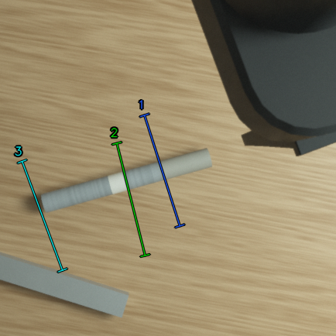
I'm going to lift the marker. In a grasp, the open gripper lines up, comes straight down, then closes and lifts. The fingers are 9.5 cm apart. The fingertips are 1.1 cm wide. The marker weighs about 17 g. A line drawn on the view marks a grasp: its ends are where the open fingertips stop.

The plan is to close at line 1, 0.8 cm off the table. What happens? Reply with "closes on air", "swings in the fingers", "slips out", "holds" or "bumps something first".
holds
